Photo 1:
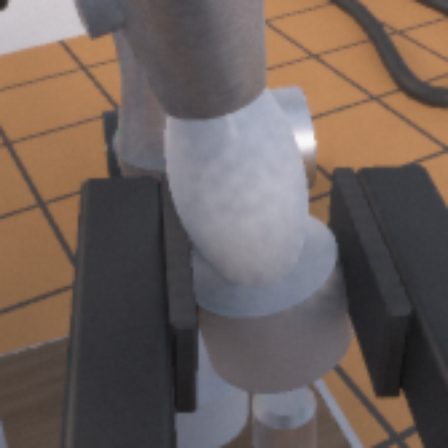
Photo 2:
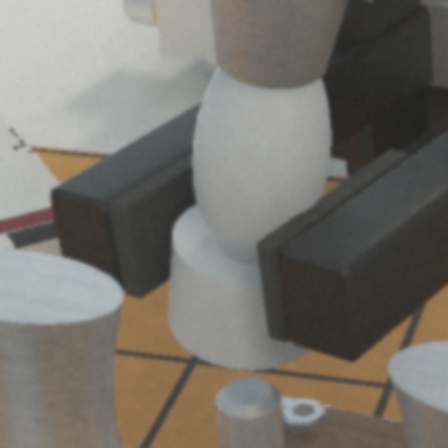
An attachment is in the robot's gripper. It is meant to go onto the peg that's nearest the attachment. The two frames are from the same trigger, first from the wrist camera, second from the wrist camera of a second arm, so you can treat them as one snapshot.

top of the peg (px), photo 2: (248, 391)
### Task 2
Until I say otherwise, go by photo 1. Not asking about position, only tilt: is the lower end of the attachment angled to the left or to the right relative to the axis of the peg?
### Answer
right
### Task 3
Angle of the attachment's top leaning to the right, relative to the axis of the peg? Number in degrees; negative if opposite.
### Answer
-10
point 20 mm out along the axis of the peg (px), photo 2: (236, 229)
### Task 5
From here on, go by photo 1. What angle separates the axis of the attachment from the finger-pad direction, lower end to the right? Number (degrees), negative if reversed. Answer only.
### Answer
14
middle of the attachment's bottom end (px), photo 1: (280, 335)
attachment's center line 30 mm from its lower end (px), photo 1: (215, 97)
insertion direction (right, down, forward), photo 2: [0.03, 0.79, 0.62]
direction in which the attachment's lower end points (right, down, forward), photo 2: [-0.12, 0.72, 0.69]
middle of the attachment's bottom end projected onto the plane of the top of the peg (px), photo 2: (249, 391)
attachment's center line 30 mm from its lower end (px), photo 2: (270, 69)
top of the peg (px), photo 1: (283, 396)
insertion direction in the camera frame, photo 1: [0.05, 0.90, 0.43]
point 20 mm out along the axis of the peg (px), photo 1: (278, 252)
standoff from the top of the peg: 8.9 mm
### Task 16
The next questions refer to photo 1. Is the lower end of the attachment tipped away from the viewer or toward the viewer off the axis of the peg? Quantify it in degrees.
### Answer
away, 1°
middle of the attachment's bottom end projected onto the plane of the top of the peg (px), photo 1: (282, 396)
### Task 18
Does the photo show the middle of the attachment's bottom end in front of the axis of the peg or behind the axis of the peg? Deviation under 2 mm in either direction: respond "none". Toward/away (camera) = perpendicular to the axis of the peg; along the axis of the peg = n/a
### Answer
none
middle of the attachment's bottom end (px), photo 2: (244, 322)
